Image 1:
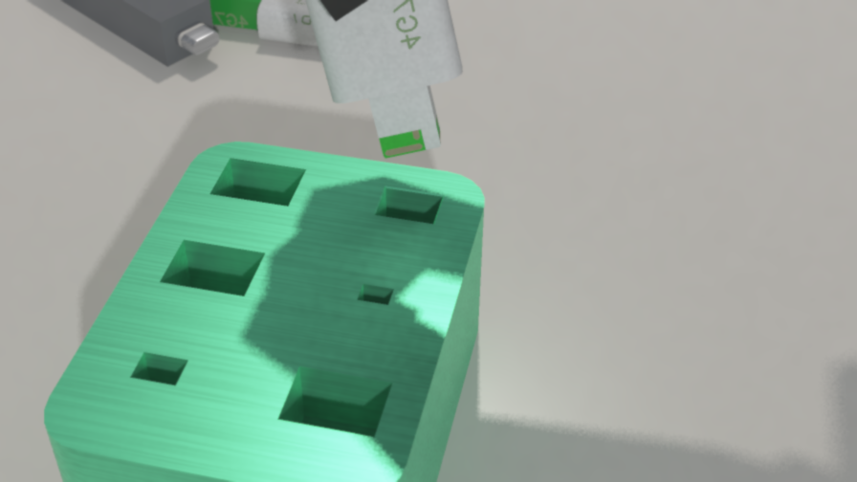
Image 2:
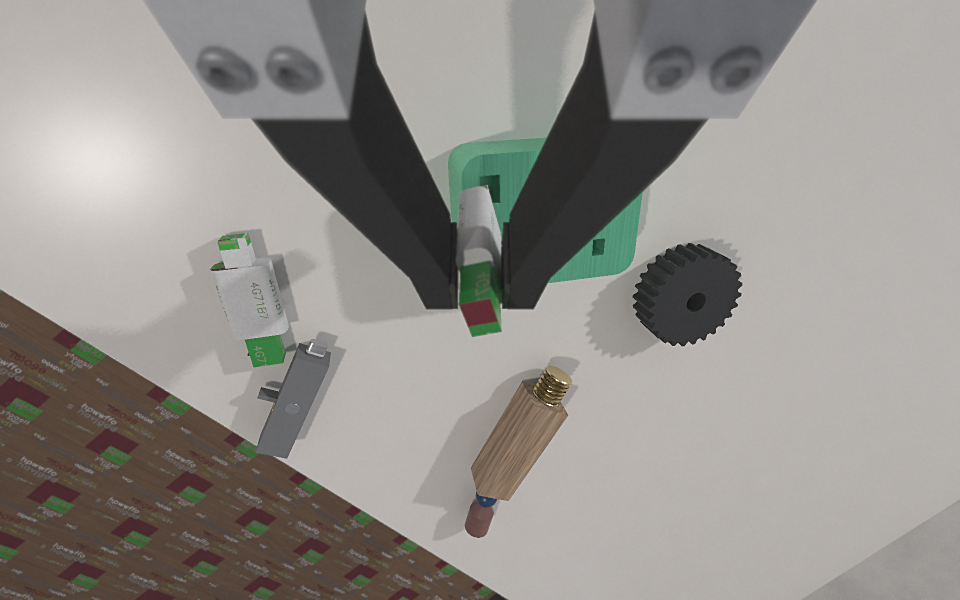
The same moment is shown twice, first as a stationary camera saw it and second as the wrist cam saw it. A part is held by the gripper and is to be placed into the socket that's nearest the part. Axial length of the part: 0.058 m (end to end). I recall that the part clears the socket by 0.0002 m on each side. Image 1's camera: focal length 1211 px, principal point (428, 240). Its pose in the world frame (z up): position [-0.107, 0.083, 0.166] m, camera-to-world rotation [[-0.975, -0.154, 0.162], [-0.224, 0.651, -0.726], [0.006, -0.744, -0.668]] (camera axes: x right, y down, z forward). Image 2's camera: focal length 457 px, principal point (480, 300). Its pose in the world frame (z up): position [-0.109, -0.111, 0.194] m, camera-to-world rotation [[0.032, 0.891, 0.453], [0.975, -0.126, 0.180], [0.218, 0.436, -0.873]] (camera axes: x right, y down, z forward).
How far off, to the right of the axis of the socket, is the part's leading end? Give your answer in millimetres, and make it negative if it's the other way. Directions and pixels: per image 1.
0.7

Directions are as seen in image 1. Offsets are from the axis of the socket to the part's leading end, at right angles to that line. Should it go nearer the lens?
Yes

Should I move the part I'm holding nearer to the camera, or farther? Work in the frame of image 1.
I should move it nearer.

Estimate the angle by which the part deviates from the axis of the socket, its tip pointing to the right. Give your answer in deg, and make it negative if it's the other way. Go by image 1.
13

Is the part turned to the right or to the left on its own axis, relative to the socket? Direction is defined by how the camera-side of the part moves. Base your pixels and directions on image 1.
Right

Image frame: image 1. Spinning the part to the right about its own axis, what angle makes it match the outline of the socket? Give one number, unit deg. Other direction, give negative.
-15

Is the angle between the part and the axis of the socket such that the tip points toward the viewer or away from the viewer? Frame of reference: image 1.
Toward

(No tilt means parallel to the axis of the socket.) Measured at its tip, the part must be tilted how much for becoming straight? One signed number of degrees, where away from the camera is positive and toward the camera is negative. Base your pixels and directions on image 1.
+17°

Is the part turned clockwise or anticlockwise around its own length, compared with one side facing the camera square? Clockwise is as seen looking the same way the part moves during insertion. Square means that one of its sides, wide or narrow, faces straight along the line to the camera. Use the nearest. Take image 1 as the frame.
Clockwise

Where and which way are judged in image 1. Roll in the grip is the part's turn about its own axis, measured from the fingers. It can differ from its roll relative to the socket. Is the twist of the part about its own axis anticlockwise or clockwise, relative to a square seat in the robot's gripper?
Anticlockwise
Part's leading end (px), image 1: (412, 145)
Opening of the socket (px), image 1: (409, 204)
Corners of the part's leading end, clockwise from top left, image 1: (386, 144), (439, 132), (439, 147), (385, 158)
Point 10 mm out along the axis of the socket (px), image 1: (408, 159)
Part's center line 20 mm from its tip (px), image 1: (385, 34)
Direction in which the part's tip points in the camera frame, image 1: [0.22, 0.88, 0.42]
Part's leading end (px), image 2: (480, 198)
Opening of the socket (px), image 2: (490, 190)
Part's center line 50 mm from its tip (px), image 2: (480, 296)
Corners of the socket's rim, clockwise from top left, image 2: (479, 176), (499, 175), (500, 202), (480, 204)
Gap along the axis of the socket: 8.6 mm
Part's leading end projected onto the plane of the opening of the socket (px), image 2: (475, 193)
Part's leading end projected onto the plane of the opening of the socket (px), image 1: (413, 184)
